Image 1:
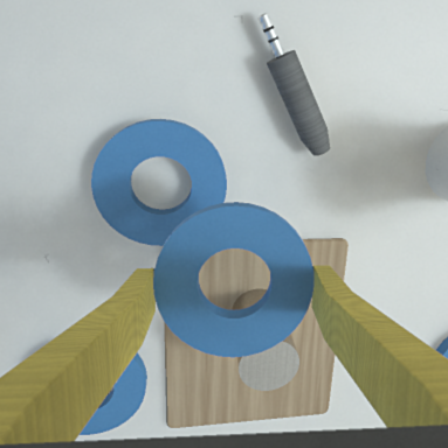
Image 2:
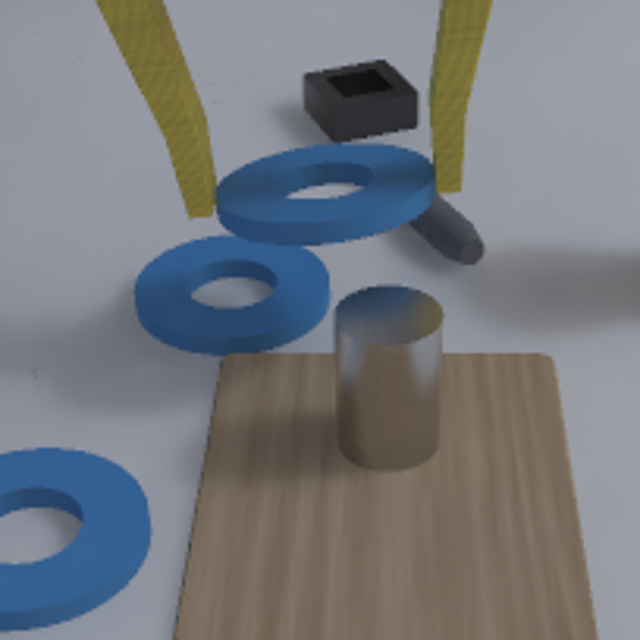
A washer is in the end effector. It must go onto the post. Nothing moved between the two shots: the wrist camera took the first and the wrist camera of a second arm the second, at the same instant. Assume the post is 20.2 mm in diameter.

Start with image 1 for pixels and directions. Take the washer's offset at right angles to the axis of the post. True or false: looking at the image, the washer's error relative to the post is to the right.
False
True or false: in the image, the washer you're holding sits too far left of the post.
True
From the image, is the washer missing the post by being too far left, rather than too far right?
Yes
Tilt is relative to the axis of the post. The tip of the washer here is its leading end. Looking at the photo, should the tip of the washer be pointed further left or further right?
It should be pointed further left.
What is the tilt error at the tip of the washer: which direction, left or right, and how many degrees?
Right, 4°
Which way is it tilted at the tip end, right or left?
right
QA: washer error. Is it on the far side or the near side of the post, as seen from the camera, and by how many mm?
Near side, 38 mm
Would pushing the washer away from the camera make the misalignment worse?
No
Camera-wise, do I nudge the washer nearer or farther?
farther
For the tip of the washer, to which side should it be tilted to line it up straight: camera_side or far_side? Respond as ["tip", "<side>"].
["tip", "camera_side"]
